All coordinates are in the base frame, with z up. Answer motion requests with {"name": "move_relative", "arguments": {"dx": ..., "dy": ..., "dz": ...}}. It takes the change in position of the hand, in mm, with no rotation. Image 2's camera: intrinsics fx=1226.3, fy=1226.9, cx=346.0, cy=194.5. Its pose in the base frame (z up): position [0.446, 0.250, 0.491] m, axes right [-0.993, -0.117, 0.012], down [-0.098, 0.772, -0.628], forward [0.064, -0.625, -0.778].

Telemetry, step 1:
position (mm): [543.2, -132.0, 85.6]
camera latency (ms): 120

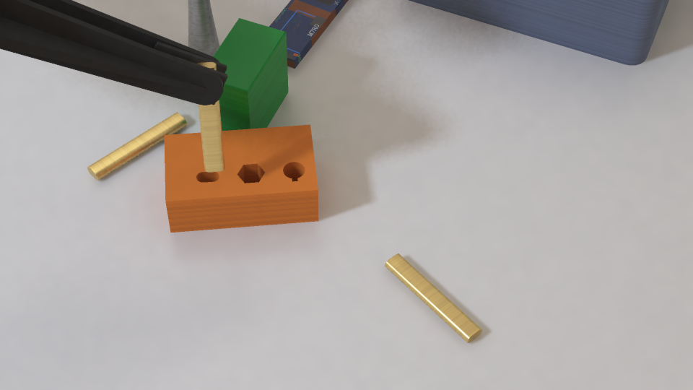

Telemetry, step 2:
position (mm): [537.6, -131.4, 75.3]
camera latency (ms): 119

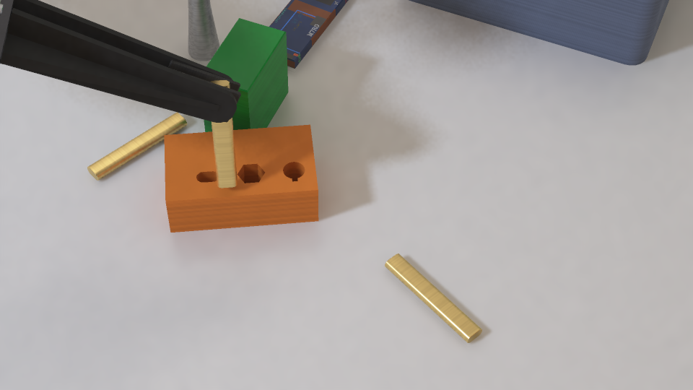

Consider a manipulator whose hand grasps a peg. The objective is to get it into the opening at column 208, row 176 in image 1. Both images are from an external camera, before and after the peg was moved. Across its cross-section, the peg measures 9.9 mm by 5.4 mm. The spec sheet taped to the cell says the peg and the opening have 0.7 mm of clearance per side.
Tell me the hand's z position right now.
75.3 mm

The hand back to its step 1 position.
{"name": "move_relative", "arguments": {"dx": 5.6, "dy": -0.6, "dz": 10.3}}
